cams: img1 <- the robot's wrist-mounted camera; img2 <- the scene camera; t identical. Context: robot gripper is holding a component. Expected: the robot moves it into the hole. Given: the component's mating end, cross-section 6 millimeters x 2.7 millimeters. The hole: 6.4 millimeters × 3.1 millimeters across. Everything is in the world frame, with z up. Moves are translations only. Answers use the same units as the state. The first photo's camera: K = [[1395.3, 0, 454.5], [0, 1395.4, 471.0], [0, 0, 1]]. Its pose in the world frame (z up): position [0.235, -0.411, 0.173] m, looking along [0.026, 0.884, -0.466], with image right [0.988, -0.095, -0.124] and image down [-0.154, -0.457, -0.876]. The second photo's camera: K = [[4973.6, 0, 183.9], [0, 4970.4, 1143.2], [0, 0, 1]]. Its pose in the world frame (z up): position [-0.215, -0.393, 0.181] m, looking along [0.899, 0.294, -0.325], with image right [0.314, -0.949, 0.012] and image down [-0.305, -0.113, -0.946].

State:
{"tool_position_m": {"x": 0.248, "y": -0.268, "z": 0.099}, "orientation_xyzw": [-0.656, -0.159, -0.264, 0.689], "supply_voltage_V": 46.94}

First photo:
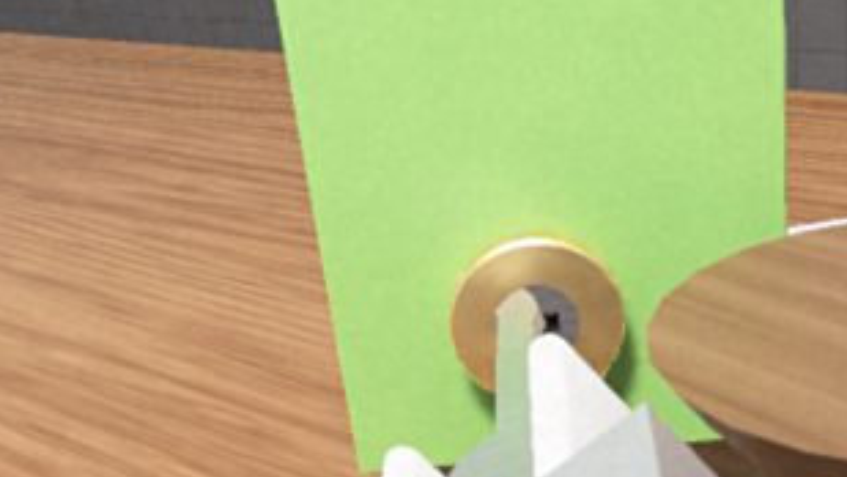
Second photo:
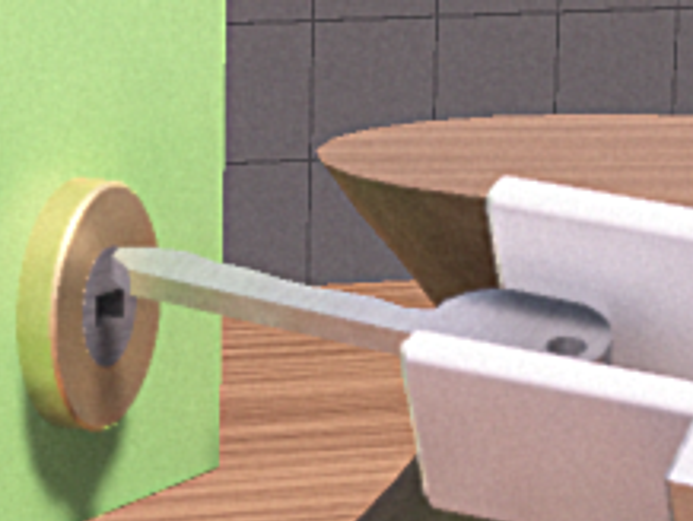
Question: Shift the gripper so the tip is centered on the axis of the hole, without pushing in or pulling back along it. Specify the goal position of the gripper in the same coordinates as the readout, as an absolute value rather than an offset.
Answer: {"x": 0.250, "y": -0.268, "z": 0.094}
